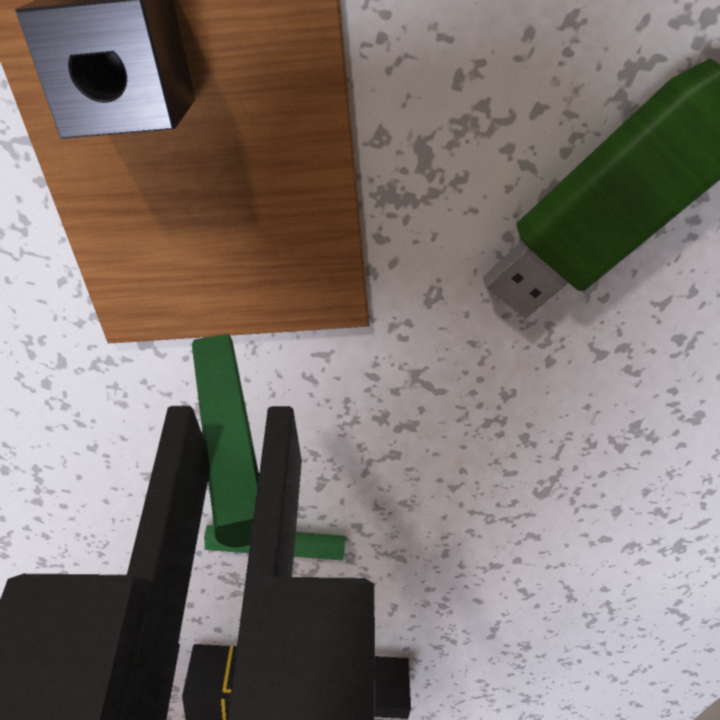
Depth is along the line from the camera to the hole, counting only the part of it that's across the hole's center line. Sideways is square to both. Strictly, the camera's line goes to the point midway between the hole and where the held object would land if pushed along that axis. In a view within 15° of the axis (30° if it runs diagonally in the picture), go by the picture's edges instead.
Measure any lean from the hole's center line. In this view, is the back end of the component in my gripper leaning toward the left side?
No
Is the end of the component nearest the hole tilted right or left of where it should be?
left
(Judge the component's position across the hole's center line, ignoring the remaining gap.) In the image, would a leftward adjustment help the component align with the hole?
Yes
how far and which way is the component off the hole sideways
35 mm right
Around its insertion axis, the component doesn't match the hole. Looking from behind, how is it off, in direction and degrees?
Clockwise by 4°
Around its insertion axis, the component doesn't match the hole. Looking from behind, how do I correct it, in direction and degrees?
Counter-clockwise by 4°
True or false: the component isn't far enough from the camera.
False
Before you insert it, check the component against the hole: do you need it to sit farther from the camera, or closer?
Closer
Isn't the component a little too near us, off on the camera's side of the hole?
No
